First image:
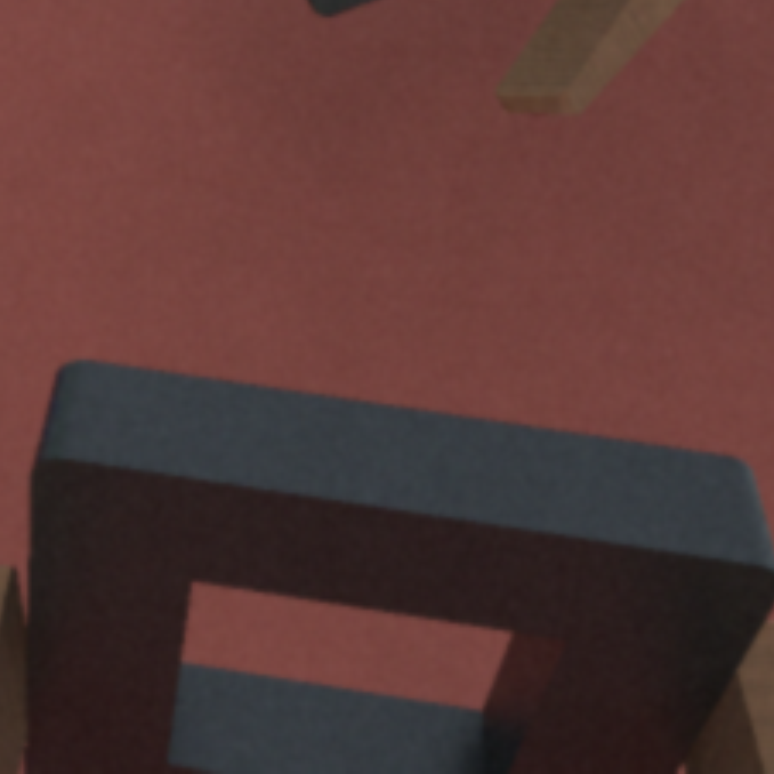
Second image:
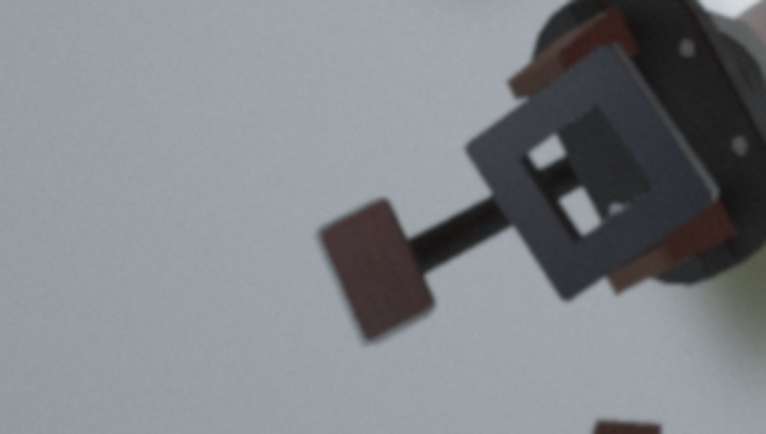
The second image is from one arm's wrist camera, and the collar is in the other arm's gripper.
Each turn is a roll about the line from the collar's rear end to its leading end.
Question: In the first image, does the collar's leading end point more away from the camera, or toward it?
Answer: Away

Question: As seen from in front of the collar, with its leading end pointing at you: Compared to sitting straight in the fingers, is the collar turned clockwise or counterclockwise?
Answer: Counterclockwise
